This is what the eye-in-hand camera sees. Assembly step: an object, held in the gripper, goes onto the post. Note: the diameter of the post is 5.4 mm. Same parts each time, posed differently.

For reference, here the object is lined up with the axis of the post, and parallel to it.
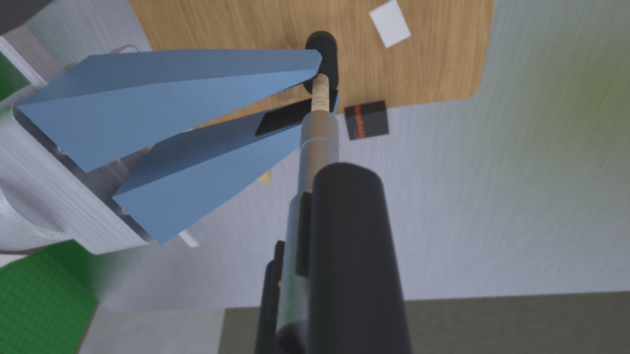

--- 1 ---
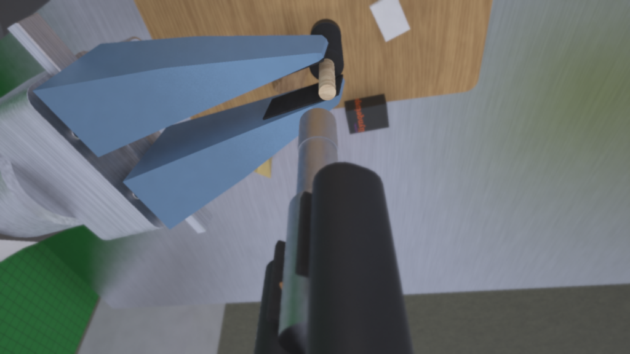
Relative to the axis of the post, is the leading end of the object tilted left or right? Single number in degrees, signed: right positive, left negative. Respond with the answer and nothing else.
-0.5

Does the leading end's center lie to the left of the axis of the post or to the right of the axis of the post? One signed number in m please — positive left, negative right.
0.003

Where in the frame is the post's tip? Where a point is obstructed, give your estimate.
(327, 92)

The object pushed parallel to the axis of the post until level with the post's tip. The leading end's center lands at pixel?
(318, 96)

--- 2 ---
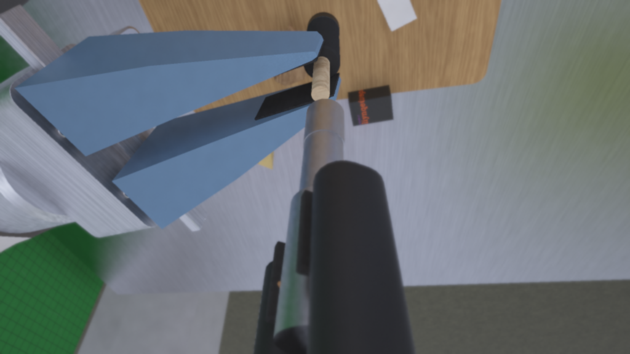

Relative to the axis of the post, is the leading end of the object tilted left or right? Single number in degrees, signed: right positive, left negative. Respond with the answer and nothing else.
0.9

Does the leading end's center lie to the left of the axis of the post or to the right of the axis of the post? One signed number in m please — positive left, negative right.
-0.002

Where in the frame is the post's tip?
(320, 94)

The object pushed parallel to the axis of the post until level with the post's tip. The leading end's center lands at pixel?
(325, 96)

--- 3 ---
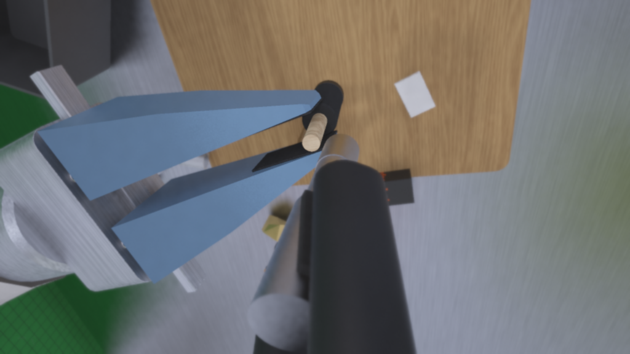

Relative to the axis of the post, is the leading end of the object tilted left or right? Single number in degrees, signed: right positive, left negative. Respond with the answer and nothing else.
2.9

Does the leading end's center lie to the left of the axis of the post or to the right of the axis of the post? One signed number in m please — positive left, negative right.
-0.009

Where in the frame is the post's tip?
(311, 143)

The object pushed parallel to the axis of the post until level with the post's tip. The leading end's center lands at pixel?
(341, 147)

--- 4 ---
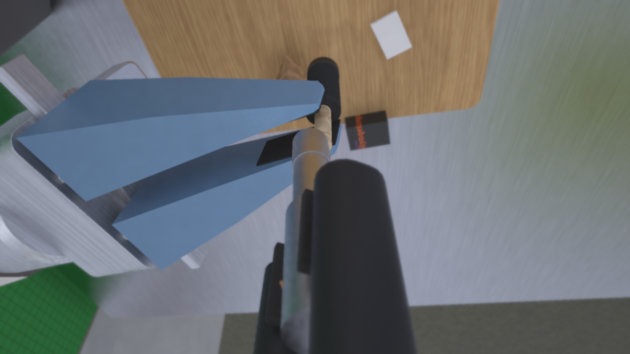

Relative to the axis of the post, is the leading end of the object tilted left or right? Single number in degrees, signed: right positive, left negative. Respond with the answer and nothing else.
-3.2

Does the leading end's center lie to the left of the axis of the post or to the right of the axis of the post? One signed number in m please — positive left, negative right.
0.004

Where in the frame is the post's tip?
(322, 145)

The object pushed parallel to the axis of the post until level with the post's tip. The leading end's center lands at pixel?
(310, 142)

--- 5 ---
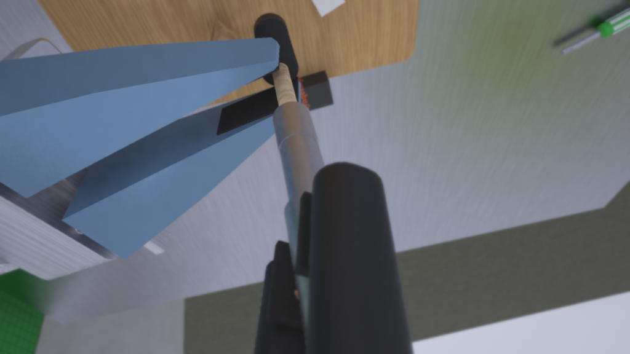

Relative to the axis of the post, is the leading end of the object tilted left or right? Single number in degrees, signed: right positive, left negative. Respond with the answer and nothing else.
-0.1

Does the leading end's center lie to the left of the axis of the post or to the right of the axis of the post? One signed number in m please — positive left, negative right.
0.000

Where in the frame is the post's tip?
(288, 104)

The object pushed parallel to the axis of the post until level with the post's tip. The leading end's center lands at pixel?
(288, 104)

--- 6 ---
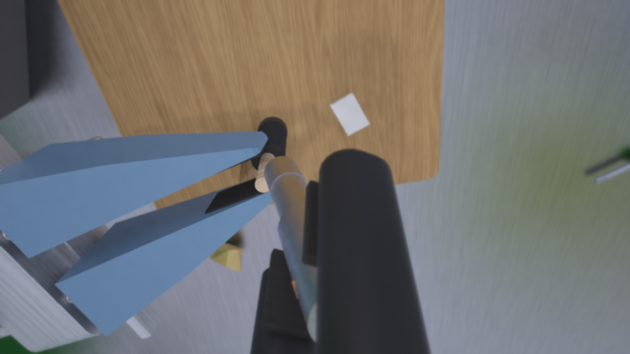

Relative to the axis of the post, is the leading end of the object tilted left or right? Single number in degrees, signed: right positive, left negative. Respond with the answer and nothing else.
-10.9

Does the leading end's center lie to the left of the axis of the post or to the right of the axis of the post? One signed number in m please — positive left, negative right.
-0.005

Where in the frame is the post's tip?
(263, 185)

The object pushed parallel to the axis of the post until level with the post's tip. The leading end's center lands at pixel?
(281, 169)

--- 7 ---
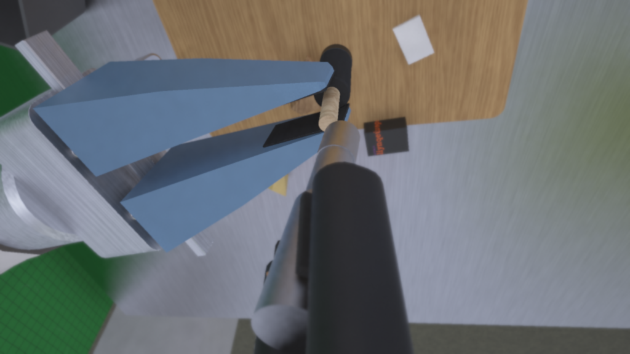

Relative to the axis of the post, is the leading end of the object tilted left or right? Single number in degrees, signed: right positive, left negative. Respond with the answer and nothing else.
5.3

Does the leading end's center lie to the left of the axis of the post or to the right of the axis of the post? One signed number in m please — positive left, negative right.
-0.004

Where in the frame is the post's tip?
(327, 124)

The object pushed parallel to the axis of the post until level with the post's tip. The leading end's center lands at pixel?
(342, 130)
